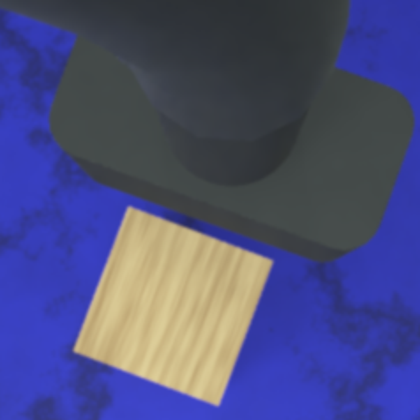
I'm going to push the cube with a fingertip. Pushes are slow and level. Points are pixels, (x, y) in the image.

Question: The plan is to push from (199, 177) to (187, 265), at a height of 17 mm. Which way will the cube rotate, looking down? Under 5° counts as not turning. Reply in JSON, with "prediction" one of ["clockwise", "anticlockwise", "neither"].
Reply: {"prediction": "neither"}
